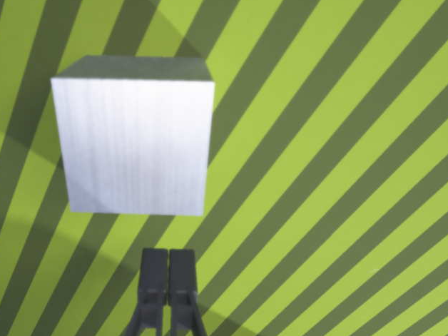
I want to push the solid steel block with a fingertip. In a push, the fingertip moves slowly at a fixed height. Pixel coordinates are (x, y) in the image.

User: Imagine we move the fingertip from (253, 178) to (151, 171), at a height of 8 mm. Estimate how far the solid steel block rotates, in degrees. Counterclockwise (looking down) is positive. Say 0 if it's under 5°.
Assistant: -39
